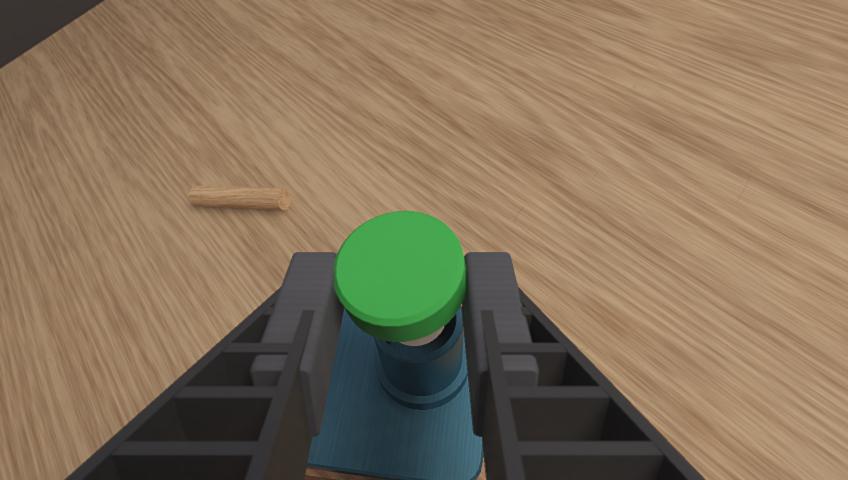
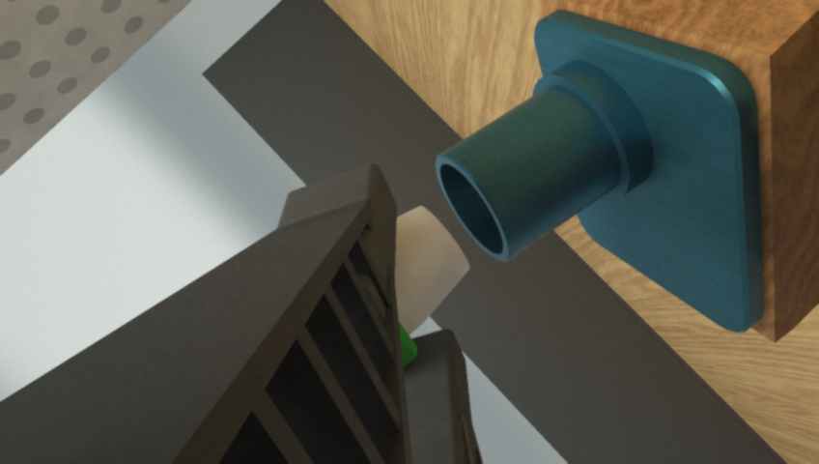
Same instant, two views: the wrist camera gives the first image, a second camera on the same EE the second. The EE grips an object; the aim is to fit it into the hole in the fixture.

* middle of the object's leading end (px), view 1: (416, 317)
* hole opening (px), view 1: (417, 317)
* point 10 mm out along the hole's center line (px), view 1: (414, 298)
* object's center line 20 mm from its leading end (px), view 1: (400, 273)
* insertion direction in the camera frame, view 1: [0.04, 0.55, 0.84]
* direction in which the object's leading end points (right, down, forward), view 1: [0.14, 0.54, 0.83]
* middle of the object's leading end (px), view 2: (444, 238)
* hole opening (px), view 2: (470, 209)
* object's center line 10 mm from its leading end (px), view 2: (398, 273)
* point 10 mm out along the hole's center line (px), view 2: (424, 239)
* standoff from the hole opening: 7.6 mm
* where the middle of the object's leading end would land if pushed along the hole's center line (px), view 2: (479, 214)
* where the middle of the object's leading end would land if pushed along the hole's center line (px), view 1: (417, 331)
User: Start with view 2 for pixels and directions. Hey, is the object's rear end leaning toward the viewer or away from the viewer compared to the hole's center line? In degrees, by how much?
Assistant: away, 3°
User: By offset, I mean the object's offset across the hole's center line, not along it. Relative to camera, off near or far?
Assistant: Near
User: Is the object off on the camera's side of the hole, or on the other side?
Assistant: the camera's side
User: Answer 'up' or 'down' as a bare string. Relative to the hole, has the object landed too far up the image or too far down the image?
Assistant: down
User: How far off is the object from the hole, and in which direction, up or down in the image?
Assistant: 1.6 mm down
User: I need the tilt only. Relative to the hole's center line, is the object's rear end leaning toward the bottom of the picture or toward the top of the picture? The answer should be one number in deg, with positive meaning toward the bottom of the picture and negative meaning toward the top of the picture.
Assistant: 5
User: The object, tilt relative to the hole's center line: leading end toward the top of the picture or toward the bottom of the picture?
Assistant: up
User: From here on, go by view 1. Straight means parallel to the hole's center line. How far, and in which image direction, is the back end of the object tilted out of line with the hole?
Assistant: 6° to the left
